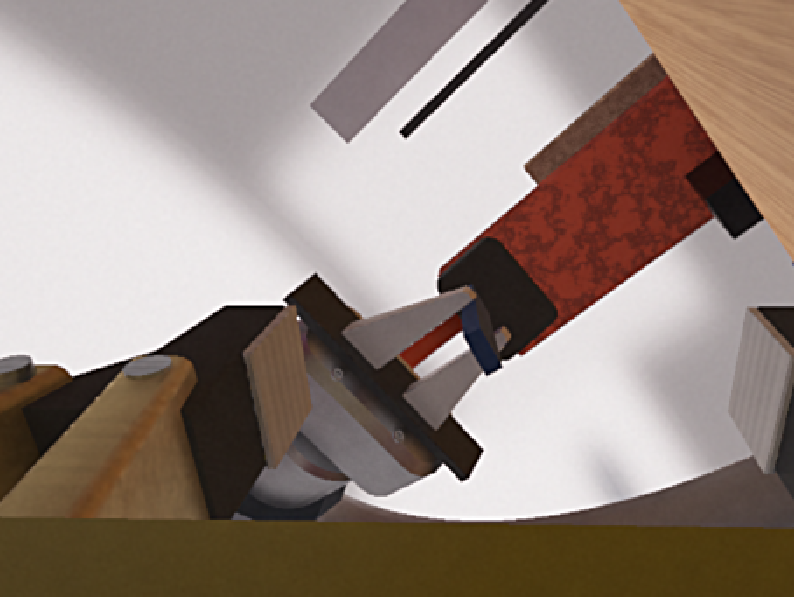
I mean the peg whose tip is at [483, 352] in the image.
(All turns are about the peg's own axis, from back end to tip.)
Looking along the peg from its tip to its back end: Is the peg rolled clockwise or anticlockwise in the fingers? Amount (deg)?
12° clockwise

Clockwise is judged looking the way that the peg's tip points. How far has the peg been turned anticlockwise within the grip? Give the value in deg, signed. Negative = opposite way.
12
